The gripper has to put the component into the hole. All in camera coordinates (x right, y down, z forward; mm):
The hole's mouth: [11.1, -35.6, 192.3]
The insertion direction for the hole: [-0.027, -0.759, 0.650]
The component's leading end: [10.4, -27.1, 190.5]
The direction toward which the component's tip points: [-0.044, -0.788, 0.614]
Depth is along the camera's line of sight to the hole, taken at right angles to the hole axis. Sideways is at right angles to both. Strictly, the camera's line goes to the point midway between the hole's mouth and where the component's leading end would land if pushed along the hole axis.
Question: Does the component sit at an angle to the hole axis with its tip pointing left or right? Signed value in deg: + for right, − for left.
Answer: -1
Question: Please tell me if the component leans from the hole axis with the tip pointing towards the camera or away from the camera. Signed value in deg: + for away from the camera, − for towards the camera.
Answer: -3
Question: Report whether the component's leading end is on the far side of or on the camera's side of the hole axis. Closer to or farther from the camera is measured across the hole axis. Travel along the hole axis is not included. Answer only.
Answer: Far side
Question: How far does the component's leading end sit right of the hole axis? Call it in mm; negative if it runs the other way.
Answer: -1
